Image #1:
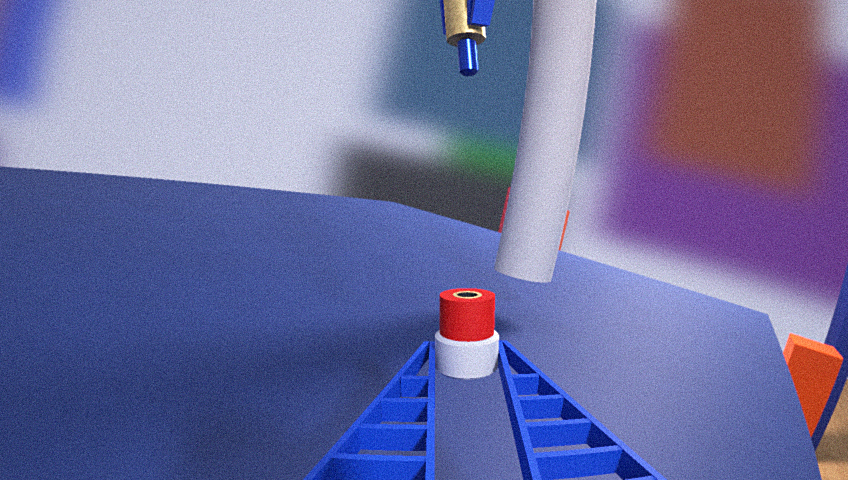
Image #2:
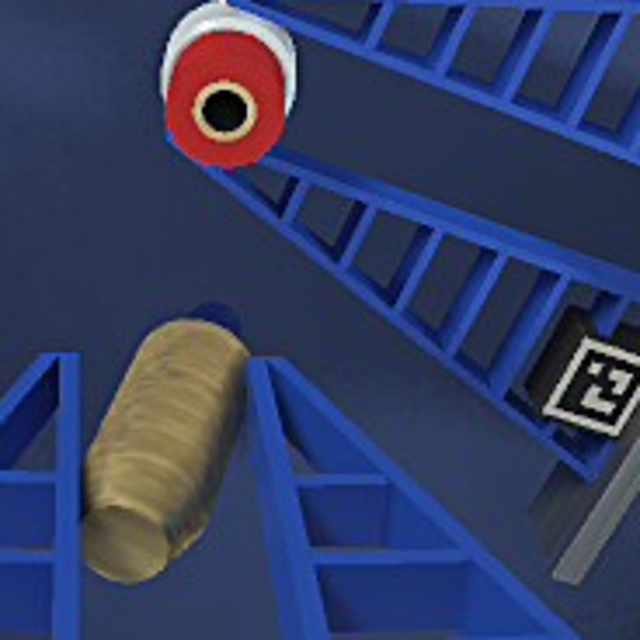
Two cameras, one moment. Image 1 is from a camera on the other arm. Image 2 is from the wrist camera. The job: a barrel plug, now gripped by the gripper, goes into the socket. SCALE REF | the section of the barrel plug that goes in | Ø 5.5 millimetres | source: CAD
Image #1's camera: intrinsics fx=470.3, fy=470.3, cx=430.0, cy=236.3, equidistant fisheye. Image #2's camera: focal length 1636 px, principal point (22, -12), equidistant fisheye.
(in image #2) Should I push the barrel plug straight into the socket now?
Not yet. Swing the barrel plug's tail end 7.4 deg to the right, pivoting on its tip. Move the barrel plug 1.8 mm to the left. Then slide it straight in.
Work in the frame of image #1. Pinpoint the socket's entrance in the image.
(467, 294)
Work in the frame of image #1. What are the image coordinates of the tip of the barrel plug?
(468, 74)
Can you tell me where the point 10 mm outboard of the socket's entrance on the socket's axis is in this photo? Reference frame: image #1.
(467, 262)
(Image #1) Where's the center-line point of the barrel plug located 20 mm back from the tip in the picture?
(463, 13)
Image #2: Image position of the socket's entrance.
(224, 111)
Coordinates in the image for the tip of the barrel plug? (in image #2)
(215, 322)
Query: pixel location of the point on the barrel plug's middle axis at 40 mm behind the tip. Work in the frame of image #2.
(124, 539)
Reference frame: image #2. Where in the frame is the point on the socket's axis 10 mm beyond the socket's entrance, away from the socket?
(221, 135)
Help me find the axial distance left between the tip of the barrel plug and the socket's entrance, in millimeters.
65.2 mm
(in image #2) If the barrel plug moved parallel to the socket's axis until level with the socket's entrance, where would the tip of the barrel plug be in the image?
(237, 113)
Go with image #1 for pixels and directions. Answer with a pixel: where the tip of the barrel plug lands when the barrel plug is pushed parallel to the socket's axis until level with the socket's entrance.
(469, 296)
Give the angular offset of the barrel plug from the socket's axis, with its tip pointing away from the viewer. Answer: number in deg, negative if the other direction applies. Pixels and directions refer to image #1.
-6.5
